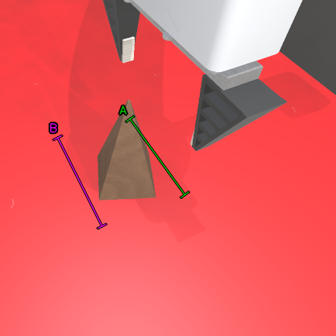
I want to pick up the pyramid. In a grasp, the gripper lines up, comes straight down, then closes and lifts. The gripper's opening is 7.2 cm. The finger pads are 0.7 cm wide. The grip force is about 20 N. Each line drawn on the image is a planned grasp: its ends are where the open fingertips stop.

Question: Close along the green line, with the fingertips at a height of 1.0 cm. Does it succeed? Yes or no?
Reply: No
